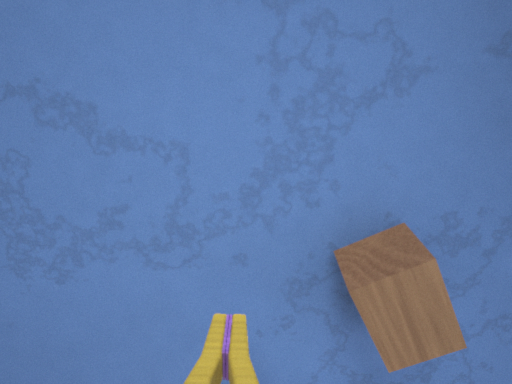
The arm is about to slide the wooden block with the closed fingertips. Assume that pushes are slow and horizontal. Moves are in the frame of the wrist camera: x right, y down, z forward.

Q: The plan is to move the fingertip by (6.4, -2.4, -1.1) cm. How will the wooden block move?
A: It slides, and turns clockwise by about 40° (seen from above).
